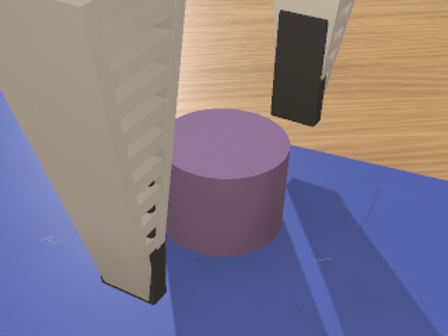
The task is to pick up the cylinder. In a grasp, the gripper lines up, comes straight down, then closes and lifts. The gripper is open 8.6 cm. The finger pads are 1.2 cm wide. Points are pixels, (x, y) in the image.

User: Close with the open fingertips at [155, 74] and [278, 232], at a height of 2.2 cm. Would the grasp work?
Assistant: Yes
